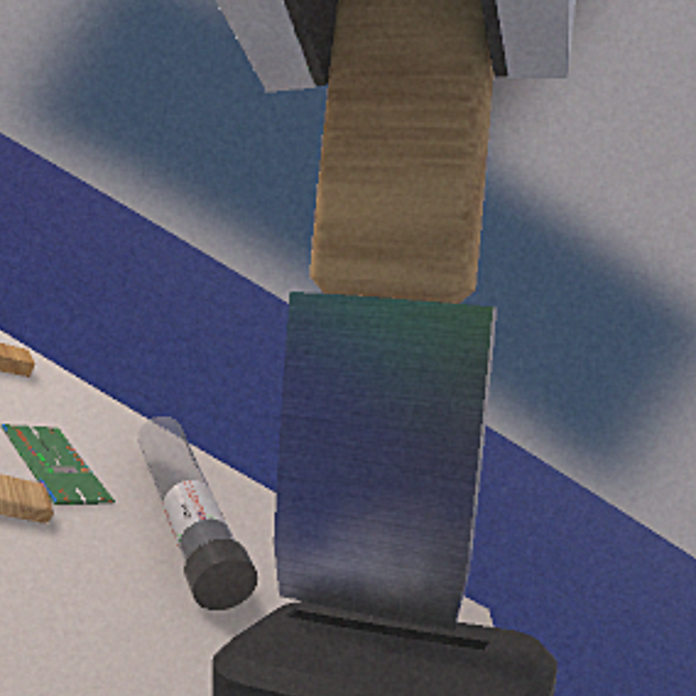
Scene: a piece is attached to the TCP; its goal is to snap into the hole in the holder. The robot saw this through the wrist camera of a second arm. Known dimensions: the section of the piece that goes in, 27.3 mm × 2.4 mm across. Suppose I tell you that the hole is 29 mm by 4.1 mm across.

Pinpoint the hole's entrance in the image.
[386, 628]
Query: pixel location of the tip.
[364, 612]
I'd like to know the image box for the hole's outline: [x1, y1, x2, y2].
[287, 607, 489, 649]
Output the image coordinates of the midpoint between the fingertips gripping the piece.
[424, 36]
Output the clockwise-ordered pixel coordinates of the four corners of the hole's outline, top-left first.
[287, 615], [298, 607], [489, 639], [484, 649]
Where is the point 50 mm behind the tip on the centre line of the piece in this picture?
[395, 240]
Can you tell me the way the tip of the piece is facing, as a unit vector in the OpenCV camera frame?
[-0.09, 0.98, 0.15]
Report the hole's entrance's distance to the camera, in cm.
11.3 cm
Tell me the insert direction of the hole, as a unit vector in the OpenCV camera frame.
[-0.06, 0.99, 0.12]
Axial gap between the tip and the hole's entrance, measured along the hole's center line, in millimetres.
3.1 mm
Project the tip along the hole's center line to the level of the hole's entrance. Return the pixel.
[363, 633]
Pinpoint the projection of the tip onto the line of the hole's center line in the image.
[387, 607]
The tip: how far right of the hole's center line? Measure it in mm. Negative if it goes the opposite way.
-3.2
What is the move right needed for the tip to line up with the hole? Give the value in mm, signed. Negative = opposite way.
3.2
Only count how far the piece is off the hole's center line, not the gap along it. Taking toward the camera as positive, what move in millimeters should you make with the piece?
-2.5 mm
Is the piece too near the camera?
Yes
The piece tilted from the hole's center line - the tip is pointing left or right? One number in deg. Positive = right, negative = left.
-1
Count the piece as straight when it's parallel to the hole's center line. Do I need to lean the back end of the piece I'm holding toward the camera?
No.
